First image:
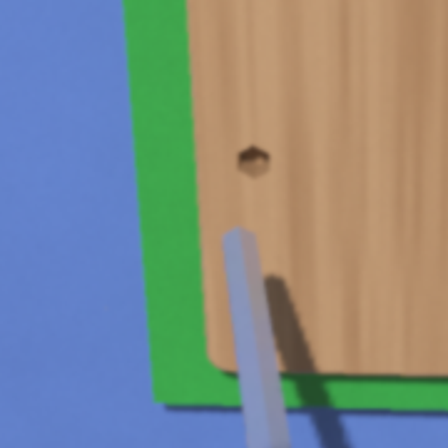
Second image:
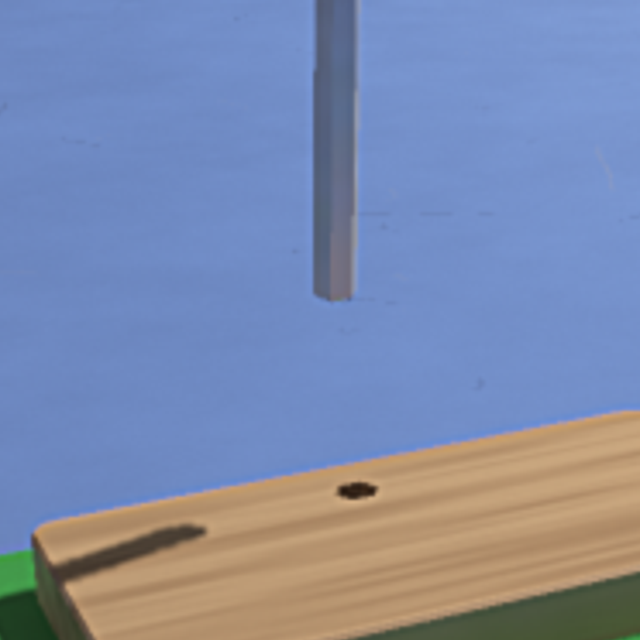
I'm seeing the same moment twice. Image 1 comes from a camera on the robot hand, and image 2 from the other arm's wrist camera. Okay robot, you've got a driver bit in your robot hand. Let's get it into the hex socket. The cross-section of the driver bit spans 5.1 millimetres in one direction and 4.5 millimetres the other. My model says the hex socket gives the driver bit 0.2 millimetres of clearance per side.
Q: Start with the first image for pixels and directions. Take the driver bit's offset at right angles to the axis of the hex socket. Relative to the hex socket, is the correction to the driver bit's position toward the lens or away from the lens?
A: Toward the lens
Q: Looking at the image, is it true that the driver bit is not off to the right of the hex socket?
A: No
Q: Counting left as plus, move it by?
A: 1 mm
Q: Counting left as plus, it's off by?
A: -1 mm
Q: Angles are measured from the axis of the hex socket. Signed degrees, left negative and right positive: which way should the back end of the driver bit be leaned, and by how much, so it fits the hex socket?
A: -10°
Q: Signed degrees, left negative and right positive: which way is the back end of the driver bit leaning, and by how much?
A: +10°
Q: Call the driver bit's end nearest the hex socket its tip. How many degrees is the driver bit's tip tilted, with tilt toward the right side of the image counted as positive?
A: -10°
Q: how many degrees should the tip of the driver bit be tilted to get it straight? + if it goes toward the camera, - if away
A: +3°
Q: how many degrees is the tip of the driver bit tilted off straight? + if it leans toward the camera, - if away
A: -3°
